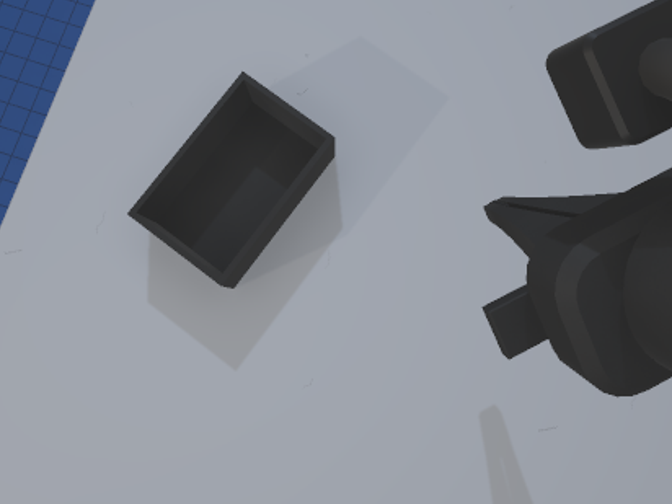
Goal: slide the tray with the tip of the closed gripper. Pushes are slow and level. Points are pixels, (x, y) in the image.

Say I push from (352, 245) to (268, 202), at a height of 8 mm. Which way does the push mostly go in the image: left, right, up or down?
left

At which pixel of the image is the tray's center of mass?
(239, 184)

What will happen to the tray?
It slides along with almost no turn.
